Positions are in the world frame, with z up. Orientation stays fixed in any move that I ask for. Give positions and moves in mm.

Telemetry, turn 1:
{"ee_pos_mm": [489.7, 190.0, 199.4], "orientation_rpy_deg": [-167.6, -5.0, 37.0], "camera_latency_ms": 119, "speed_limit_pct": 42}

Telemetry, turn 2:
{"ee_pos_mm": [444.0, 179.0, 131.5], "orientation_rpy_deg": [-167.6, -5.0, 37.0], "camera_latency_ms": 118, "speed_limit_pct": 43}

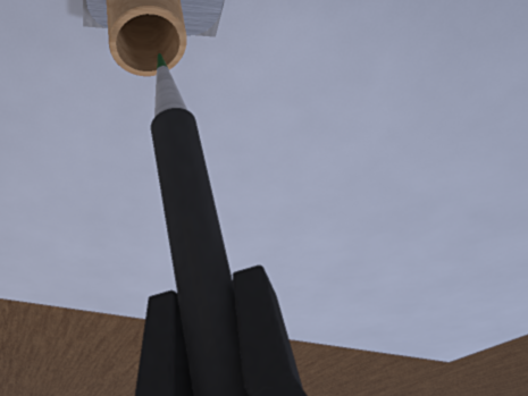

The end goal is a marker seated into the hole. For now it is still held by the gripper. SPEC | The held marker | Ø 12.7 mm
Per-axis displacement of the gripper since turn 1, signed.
[-45.7, -11.0, -67.9]

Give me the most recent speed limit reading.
43%

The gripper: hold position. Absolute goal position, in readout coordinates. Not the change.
[444.0, 179.0, 131.5]
